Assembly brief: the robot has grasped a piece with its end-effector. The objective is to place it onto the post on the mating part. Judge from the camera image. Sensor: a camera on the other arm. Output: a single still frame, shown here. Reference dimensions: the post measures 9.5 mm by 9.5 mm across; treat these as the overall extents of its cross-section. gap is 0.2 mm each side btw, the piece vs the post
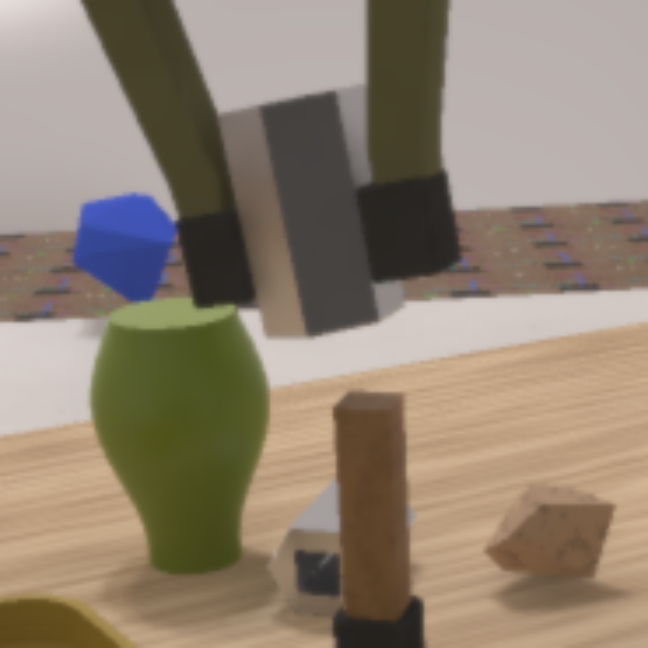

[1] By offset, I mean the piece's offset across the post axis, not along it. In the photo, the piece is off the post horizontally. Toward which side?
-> The left side

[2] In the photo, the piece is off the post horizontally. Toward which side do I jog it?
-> The right side

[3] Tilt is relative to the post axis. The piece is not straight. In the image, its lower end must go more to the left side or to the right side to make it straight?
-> left

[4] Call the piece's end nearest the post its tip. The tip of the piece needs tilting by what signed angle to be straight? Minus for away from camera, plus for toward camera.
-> -5°

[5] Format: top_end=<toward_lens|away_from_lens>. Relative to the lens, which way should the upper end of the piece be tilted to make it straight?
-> top_end=toward_lens

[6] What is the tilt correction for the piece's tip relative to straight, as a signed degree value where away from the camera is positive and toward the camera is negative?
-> +5°
